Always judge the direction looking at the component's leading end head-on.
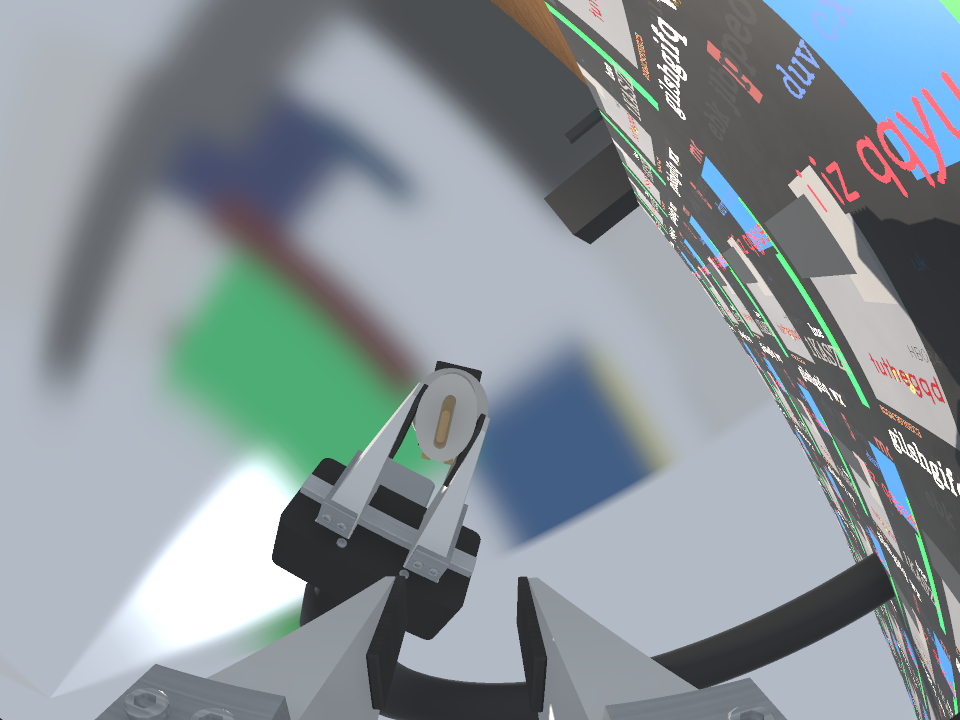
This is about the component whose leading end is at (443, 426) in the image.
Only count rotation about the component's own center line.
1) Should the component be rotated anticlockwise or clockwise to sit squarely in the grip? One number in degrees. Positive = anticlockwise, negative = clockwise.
-14
